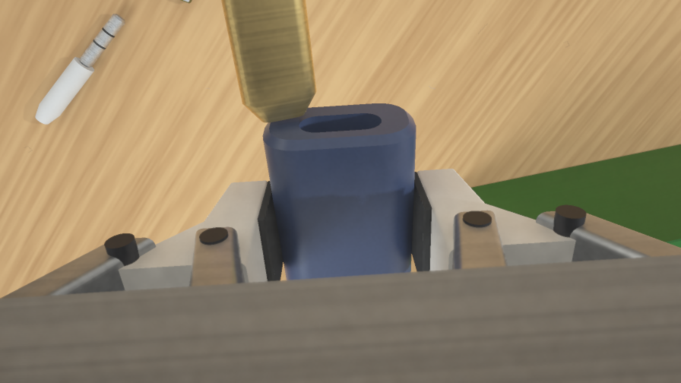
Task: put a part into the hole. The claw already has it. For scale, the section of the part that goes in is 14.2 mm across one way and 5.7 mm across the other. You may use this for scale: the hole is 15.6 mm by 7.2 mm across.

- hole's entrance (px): (340, 122)
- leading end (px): (283, 116)
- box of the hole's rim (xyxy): [299, 113, 381, 132]
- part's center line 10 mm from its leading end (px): (274, 64)
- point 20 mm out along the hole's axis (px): (333, 12)
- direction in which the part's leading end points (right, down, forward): [0.09, 0.87, 0.49]
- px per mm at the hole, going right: 5.3
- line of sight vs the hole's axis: 65 degrees
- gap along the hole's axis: 1.0 mm
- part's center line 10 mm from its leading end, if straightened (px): (276, 65)
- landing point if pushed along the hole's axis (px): (283, 121)
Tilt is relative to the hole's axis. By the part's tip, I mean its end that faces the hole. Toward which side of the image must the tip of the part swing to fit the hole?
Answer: Left
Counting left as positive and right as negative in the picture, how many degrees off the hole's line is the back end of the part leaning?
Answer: 2°
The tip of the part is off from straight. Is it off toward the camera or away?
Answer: toward
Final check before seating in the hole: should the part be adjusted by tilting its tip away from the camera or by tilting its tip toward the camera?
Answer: It should be adjusted by tilting its tip 5° away from the camera.
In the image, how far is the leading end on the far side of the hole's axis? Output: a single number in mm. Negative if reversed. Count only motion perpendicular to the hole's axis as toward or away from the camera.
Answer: +2.8
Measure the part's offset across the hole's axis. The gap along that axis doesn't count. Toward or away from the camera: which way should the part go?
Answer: Toward the camera
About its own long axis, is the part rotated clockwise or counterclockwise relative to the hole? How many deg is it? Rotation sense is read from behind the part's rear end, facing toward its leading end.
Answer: counterclockwise, 17 degrees
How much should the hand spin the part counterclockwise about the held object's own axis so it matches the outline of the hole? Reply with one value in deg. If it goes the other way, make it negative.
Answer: -17
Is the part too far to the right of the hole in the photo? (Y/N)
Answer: N
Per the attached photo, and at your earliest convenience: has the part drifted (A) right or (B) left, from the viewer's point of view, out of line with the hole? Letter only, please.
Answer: B
